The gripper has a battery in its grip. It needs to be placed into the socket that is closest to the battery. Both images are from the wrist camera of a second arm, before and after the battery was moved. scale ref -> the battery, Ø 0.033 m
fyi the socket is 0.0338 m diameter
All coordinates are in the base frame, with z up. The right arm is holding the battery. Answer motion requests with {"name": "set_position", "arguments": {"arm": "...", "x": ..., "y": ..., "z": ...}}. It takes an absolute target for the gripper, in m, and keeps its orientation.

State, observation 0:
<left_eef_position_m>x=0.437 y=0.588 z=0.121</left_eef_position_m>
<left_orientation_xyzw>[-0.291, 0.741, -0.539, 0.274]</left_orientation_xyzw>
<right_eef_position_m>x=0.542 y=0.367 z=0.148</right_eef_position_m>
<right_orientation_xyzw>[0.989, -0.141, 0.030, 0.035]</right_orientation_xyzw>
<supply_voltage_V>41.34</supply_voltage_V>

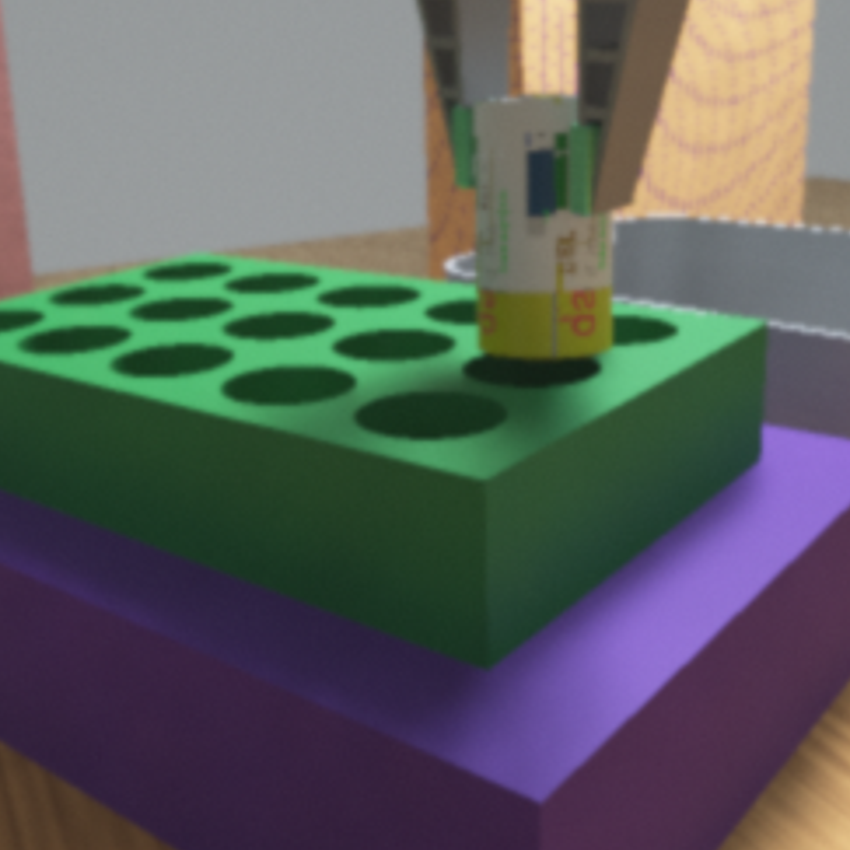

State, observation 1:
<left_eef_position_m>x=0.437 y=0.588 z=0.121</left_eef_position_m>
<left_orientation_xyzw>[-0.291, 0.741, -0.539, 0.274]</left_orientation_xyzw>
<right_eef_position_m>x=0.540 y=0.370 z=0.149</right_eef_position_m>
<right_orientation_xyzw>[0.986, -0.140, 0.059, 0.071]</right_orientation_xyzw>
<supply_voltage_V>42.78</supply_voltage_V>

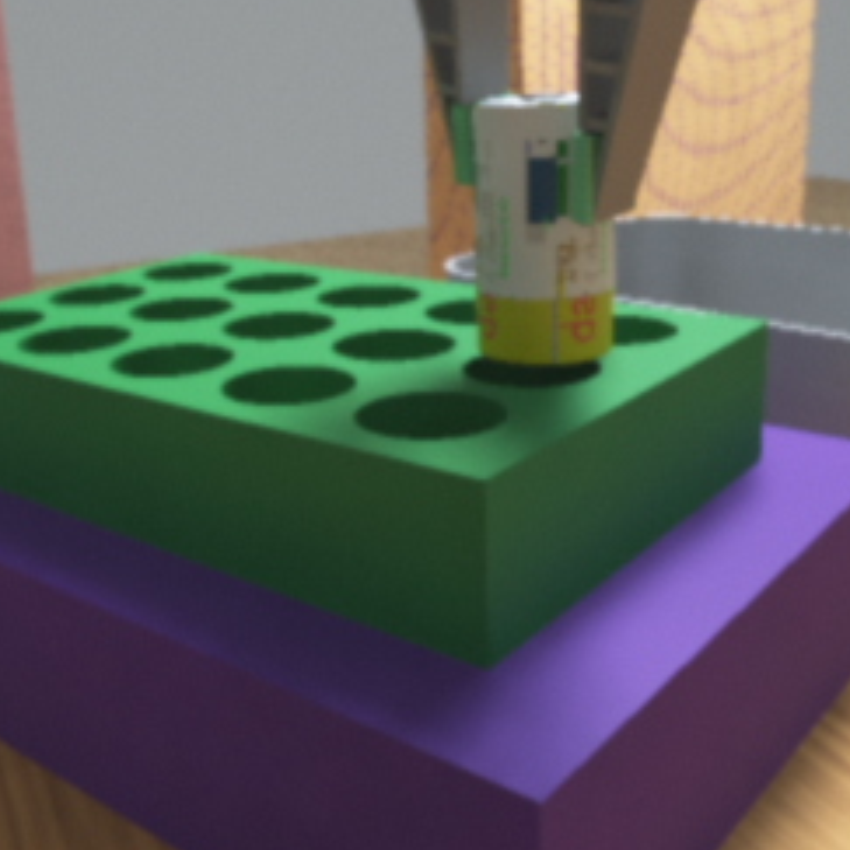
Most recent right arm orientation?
[0.986, -0.140, 0.059, 0.071]

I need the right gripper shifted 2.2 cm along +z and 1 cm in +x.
{"name": "set_position", "arguments": {"arm": "right", "x": 0.550, "y": 0.370, "z": 0.171}}
